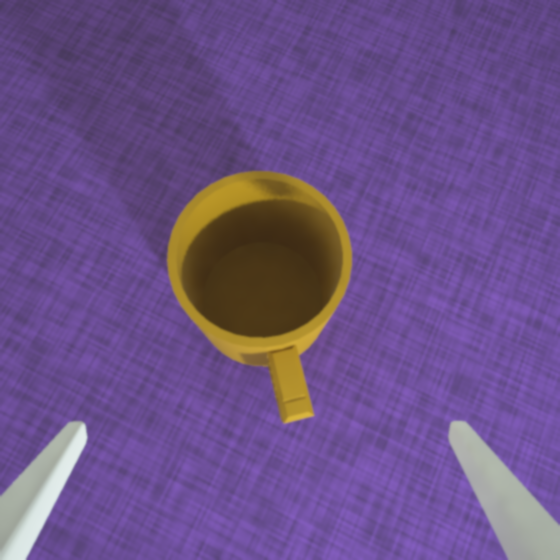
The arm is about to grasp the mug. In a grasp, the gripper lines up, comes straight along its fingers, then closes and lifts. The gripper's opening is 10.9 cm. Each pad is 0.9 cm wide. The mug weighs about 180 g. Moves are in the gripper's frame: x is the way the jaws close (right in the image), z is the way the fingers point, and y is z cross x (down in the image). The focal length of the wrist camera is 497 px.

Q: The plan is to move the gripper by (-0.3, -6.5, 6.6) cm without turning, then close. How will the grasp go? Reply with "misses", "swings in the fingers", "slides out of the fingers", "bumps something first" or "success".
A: misses

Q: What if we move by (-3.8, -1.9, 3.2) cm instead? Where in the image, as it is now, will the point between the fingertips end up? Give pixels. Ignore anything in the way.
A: (160, 326)

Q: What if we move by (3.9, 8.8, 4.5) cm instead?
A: (355, 530)

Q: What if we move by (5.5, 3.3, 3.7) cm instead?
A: (409, 439)

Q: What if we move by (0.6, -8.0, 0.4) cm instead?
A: (296, 157)
